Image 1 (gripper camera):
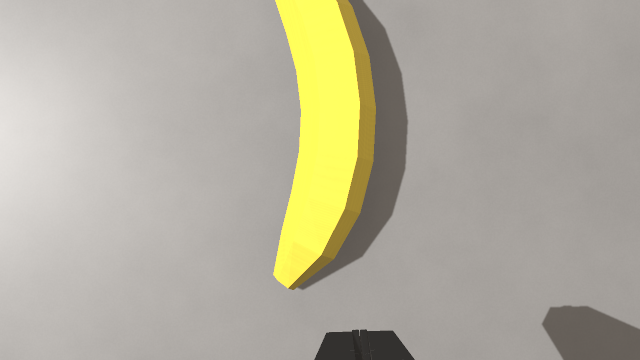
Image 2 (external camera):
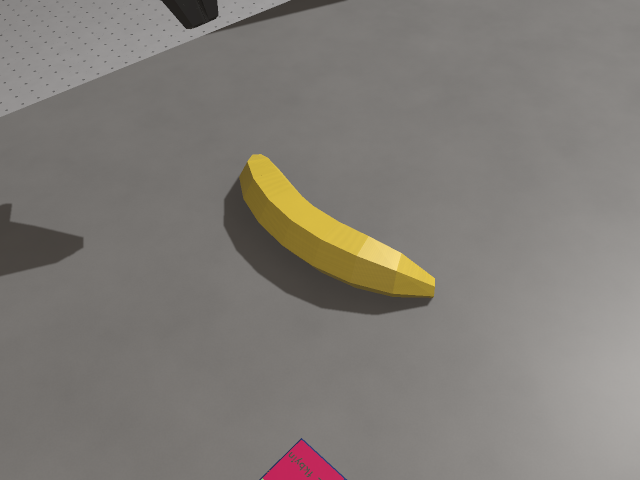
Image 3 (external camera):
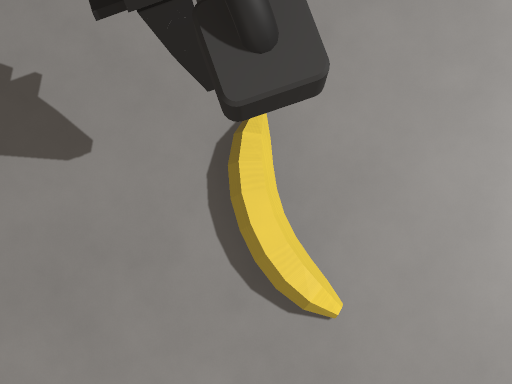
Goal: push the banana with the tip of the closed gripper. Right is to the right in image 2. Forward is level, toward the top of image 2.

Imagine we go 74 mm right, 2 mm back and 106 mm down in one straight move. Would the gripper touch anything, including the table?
No.
